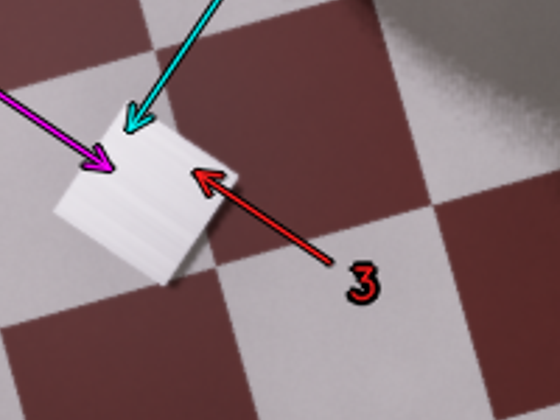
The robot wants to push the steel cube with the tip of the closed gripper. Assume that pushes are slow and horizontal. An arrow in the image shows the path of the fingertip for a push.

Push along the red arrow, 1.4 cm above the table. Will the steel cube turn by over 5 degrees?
Yes
